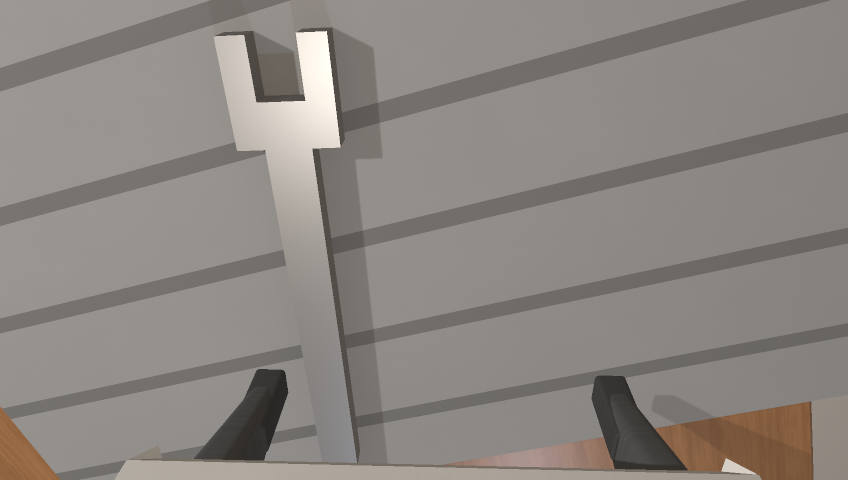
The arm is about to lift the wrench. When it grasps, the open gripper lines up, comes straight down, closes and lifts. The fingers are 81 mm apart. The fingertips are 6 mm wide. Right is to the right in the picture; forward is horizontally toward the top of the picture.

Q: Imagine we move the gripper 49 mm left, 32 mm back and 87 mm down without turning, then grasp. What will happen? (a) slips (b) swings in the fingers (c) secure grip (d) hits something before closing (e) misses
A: c

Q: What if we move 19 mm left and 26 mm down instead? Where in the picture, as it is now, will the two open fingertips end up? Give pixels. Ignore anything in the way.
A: [245, 323] and [509, 327]

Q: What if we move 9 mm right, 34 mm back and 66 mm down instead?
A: [358, 334] and [564, 338]

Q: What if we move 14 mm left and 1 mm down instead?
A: [236, 376] and [537, 382]

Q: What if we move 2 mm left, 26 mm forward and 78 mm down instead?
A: [325, 181] and [547, 183]

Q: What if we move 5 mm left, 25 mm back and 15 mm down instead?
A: [291, 409] and [553, 414]

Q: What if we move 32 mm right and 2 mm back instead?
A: [408, 390] and [715, 396]

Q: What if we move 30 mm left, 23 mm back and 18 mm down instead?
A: [215, 396] and [471, 402]

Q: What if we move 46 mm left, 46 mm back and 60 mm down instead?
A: [221, 365] and [423, 369]
